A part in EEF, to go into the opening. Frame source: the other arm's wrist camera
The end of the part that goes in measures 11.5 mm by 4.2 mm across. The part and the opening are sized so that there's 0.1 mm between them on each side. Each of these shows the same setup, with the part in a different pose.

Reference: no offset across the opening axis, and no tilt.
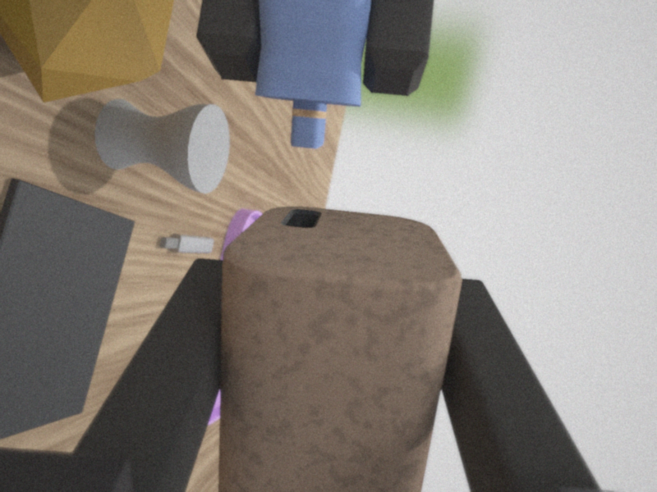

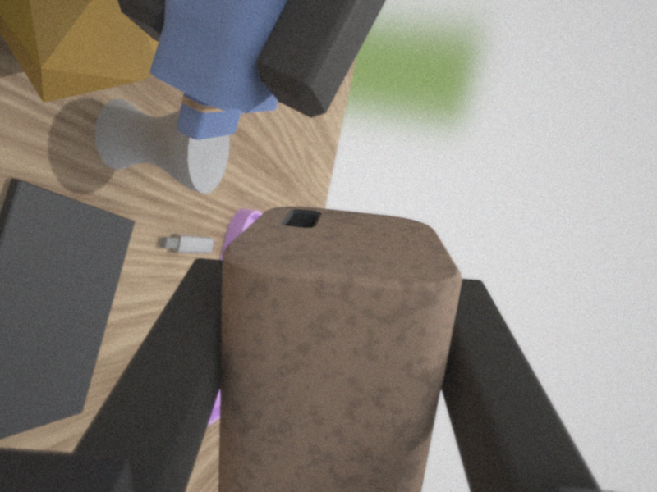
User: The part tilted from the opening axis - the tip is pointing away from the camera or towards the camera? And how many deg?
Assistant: Away, 13.9 deg
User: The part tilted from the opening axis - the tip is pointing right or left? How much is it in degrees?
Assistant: Left, 14.2 deg
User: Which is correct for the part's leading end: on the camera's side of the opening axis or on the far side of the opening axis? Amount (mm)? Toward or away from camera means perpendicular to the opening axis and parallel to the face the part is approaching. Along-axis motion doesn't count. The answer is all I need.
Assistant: Far side, 3.1 mm
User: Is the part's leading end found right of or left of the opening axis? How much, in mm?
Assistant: Left, 15.9 mm
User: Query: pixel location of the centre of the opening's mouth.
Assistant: (302, 217)

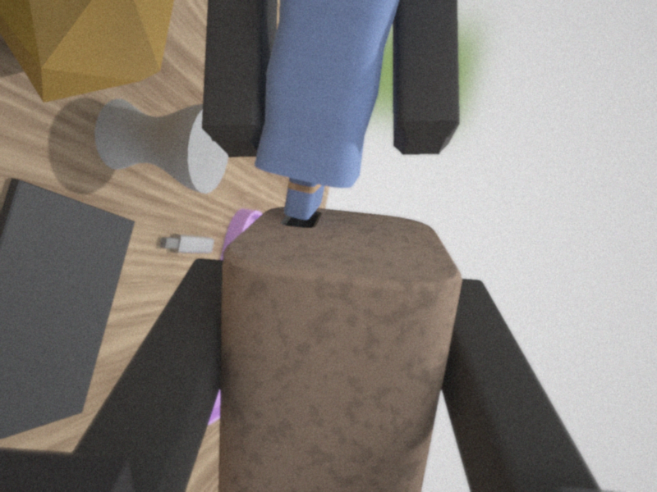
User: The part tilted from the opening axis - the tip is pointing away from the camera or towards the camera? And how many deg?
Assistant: Away, 5.0 deg
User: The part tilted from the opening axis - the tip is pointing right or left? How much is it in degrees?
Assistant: Left, 5.8 deg
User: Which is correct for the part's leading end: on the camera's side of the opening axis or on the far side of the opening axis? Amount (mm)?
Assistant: Far side, 0.1 mm
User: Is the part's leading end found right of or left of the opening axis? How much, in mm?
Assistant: 0.0 mm
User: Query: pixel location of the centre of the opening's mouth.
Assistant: (302, 217)

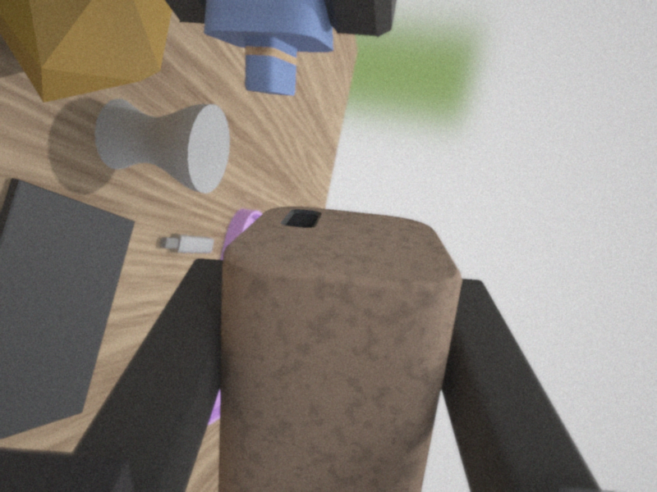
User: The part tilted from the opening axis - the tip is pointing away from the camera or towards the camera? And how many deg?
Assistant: Away, 0.2 deg
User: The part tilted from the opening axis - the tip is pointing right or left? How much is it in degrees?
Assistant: Right, 1.5 deg
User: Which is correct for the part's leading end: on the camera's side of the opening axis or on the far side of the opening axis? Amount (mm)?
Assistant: Camera's side, 3.9 mm
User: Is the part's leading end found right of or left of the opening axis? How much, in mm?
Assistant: Left, 6.0 mm
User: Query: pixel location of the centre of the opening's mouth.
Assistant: (302, 217)

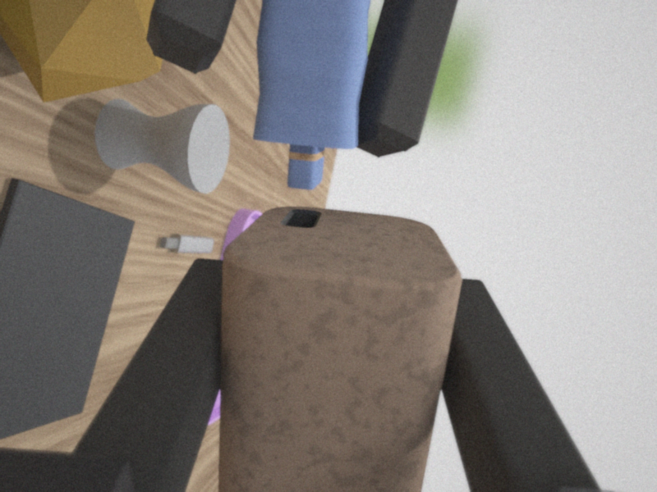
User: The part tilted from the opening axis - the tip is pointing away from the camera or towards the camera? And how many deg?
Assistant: 0.0 deg
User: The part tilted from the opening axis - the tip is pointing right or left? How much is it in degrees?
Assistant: 0.0 deg
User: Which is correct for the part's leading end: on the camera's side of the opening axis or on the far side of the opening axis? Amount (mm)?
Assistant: Far side, 0.1 mm
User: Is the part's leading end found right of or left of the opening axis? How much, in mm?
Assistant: Right, 0.1 mm
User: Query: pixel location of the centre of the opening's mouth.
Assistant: (302, 217)

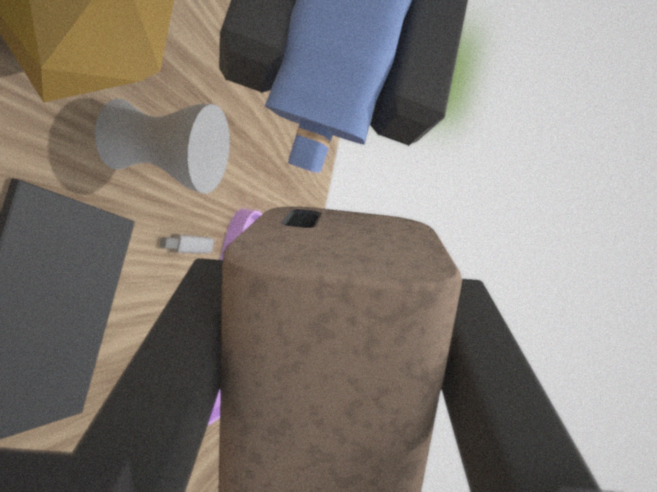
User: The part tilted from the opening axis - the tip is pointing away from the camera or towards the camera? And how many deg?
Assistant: Towards, 5.3 deg
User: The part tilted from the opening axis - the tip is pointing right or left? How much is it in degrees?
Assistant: Left, 13.6 deg
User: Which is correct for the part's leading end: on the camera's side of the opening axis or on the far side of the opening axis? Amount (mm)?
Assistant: Camera's side, 1.5 mm
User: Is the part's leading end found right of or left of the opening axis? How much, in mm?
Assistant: Left, 0.2 mm
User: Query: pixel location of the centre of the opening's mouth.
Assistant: (302, 217)

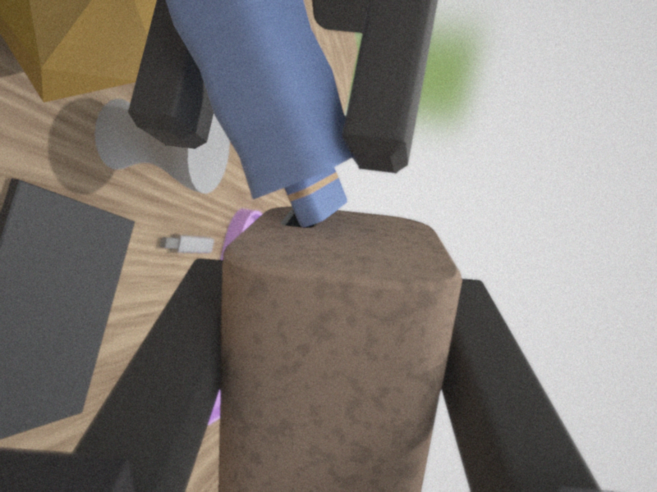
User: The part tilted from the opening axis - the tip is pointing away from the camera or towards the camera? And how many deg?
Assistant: Towards, 4.7 deg
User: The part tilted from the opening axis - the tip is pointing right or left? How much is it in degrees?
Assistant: Right, 27.4 deg
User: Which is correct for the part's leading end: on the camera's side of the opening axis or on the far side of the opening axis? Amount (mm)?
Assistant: Camera's side, 3.2 mm
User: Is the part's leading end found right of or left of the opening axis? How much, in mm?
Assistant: Right, 3.8 mm
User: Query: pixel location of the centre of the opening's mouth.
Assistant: (302, 217)
